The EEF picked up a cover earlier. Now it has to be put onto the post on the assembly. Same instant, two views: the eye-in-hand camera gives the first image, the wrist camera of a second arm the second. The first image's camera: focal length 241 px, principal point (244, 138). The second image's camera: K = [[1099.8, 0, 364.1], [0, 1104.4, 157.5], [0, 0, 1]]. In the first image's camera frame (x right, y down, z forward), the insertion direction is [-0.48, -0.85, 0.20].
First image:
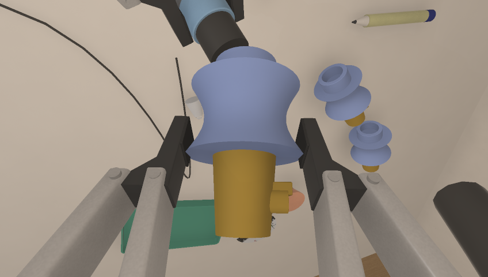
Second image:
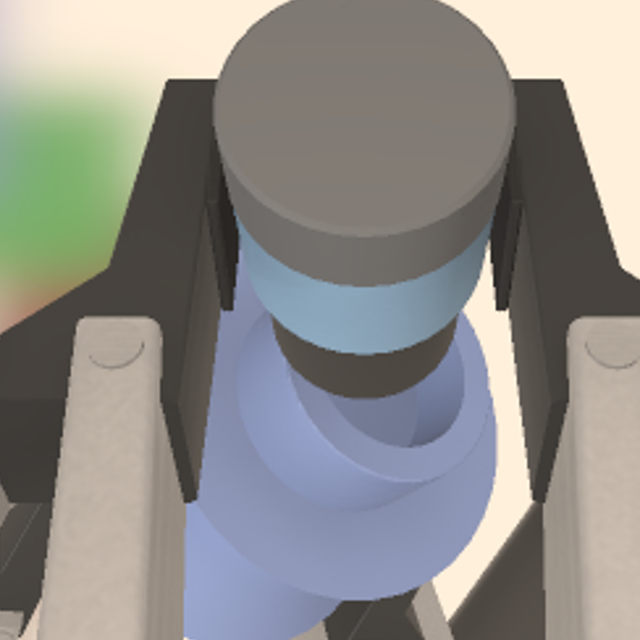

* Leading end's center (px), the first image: (246, 65)
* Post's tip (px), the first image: (230, 54)
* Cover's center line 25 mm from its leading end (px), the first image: (245, 106)
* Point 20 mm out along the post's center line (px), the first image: (246, 82)
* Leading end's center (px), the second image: (391, 359)
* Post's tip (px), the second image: (364, 309)
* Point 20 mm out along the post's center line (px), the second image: (364, 363)
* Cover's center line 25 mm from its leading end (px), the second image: (309, 417)
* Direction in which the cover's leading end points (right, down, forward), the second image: [0.50, -0.49, -0.71]
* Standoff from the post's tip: 12 mm
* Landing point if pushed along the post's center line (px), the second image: (393, 326)
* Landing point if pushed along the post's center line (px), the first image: (235, 48)

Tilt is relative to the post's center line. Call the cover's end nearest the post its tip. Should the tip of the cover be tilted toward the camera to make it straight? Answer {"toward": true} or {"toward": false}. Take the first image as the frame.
{"toward": true}

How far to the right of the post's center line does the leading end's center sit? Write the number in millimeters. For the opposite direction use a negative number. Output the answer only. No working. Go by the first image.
4

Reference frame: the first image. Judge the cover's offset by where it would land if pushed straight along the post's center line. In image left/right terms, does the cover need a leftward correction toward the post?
Yes

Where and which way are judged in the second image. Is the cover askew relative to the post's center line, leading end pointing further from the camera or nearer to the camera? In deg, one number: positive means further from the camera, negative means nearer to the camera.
5

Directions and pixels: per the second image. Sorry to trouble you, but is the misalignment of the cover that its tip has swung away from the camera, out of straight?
Yes
